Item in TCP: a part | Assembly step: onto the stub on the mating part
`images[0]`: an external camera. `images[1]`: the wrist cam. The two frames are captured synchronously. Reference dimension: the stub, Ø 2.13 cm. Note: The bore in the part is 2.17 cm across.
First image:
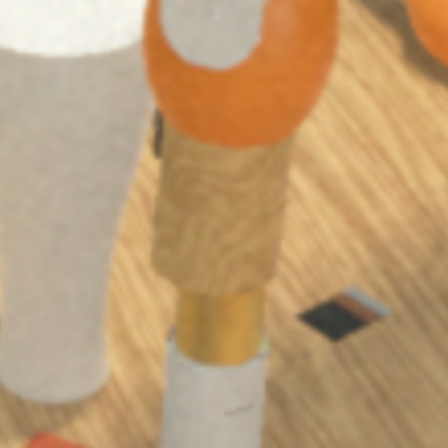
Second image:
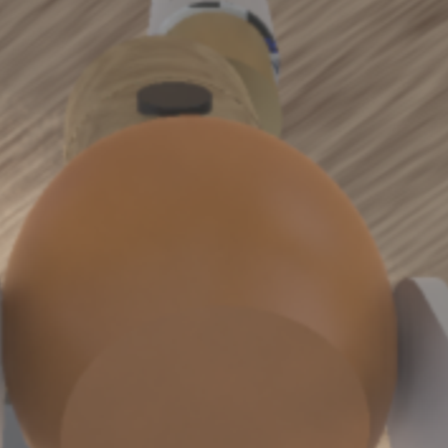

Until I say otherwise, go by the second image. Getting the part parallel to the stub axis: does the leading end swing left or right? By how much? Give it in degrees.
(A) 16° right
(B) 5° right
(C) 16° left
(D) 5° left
B

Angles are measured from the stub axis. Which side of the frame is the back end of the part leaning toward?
Right

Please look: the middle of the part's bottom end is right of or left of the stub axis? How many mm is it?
9 mm left

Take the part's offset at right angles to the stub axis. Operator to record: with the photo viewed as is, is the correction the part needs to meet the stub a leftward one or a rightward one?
Rightward

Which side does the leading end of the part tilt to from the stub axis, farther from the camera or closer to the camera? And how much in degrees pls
1° closer

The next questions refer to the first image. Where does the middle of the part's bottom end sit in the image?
(213, 264)

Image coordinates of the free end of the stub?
(224, 249)

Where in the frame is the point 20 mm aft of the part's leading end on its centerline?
(222, 187)

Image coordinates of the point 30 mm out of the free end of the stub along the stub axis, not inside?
(232, 139)

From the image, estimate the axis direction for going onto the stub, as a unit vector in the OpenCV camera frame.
[-0.02, 0.81, 0.59]

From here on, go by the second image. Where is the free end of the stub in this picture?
(214, 121)

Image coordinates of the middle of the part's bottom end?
(158, 125)

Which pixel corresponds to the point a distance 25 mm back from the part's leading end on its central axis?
(170, 192)

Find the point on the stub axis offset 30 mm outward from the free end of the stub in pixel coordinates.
(219, 200)

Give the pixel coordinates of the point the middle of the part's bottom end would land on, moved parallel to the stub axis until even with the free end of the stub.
(158, 121)

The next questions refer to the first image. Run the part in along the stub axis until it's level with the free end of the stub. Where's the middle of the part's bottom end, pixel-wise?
(213, 269)

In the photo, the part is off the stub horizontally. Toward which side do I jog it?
The right side
